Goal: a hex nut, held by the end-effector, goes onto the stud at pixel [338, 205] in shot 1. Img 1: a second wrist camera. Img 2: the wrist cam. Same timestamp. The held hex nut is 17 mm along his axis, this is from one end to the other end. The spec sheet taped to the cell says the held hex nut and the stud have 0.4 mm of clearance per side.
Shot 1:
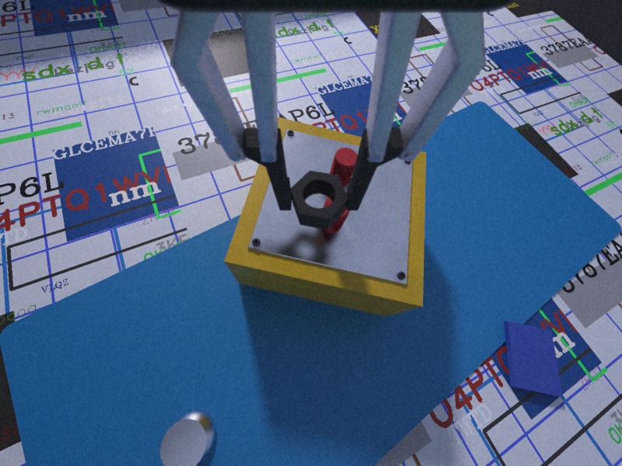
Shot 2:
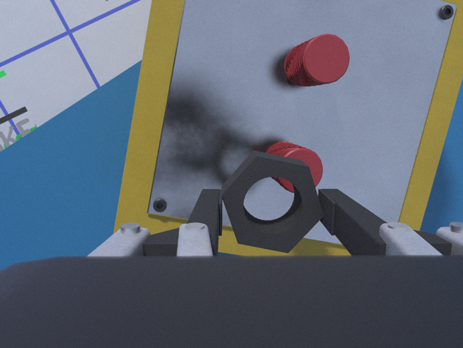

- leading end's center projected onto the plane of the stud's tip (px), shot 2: (263, 189)
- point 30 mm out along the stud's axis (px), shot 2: (326, 186)
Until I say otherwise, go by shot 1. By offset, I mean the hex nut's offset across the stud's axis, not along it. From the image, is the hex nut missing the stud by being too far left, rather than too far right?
Yes
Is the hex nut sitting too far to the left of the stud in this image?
Yes
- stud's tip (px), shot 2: (301, 171)
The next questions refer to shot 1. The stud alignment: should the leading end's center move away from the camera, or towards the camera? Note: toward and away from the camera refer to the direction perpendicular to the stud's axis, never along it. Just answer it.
away
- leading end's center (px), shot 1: (318, 206)
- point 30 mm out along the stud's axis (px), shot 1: (347, 181)
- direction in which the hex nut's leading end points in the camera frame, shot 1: [0.00, 0.39, 0.92]
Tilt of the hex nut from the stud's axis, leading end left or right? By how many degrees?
6° right
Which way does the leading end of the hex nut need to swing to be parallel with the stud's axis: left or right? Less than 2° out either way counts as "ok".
left
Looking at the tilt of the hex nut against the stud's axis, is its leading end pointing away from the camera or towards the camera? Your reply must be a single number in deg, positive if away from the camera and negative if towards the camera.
2
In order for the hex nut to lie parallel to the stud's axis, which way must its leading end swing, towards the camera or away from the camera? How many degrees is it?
2° towards
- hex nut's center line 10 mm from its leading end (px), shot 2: (270, 201)
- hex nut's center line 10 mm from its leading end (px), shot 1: (318, 199)
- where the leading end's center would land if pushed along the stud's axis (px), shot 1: (316, 212)
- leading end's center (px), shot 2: (267, 194)
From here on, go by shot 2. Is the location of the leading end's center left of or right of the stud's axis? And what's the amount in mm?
15.9 mm left
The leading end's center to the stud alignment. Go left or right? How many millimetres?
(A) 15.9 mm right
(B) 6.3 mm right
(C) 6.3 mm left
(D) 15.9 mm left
A
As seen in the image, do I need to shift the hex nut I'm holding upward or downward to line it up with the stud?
upward
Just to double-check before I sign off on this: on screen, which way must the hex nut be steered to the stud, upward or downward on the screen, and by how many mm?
Upward, 7.4 mm
